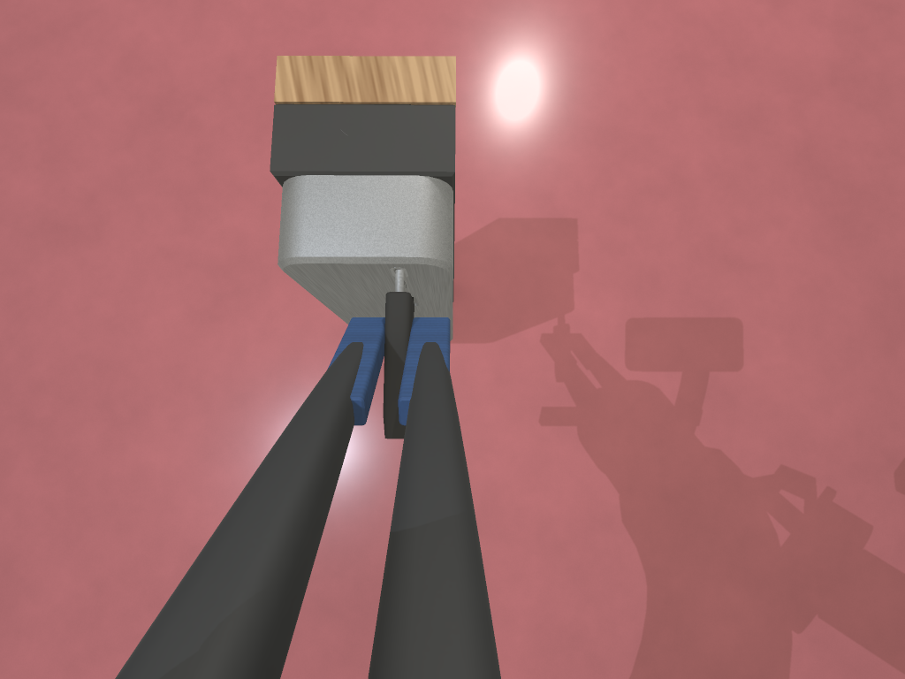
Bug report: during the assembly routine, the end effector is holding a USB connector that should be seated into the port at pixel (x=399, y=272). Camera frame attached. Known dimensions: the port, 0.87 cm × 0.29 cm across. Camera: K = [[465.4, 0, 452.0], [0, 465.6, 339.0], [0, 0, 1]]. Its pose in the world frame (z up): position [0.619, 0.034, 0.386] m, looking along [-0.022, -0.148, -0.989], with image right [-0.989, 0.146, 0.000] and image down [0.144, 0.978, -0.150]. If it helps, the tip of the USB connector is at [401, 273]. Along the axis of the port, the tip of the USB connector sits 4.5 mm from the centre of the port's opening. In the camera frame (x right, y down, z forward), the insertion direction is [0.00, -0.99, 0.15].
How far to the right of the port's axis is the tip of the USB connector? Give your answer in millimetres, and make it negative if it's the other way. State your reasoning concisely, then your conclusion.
Tip at [401, 273], port at [399, 272]
Gap along the axis ≈ 4.5 mm
Pushed straight in, it lands at [401, 257]
Its miss has a component of 1.7 px to the right
Scale that way ≈ 3.39 px/mm
Offset = 1.7 / 3.39 = 0.5 mm
Final answer: 0.5
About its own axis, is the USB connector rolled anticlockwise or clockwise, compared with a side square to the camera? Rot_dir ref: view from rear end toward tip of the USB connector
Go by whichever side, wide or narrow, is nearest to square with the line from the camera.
Anticlockwise
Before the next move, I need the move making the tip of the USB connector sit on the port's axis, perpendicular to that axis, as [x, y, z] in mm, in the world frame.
[2.2, -0.3, -14.4]
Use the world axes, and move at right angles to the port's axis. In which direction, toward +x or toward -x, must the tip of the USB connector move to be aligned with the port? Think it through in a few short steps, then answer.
Move to the right ≈ -0.5 mm, along [-0.98, 0.15, -0.12]
Move further from the camera ≈ 14.6 mm, along [0.12, -0.02, -0.99]
x: -0.5 × -0.98 + 14.6 × 0.12 = 2.2 mm
Final answer: +x
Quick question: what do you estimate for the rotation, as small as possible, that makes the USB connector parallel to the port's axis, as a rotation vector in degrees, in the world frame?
[0, 0, 0]
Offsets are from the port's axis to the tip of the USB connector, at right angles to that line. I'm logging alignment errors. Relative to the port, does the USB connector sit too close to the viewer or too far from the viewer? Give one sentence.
It sits too close to the viewer.
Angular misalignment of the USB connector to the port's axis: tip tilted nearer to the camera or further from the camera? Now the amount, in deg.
0 degrees
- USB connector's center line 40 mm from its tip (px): [398, 418]
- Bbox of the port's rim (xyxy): [393, 268, 404, 276]
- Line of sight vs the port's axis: 73 degrees
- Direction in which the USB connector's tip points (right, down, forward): [0.00, -0.99, 0.15]
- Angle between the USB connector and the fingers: 54 degrees
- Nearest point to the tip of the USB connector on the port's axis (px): [399, 286]
